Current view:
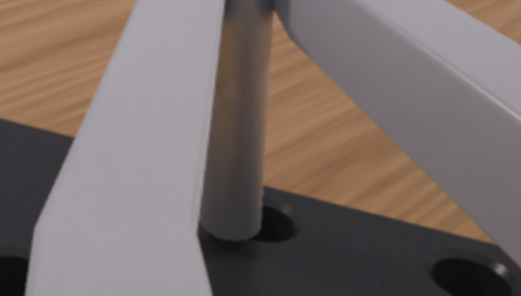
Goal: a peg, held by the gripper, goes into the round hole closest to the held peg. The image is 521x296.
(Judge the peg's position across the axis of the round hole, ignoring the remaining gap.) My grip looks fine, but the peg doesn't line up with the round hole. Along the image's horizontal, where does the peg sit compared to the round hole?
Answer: To the left of it.

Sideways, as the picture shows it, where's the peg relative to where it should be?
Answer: Too far left

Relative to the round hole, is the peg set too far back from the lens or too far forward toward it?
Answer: Too far forward toward the lens, 6.2 mm.

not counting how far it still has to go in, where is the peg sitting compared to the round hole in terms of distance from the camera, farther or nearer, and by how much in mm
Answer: nearer, 6.2 mm

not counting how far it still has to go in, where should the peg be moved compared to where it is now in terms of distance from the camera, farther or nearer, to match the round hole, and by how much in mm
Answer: farther, 6.2 mm
